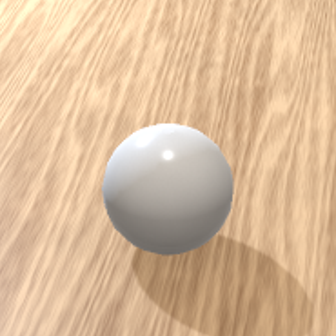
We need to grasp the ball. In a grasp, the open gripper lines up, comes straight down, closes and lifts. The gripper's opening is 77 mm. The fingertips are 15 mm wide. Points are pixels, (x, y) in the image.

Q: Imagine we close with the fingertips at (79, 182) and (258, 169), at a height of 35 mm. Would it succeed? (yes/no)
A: yes
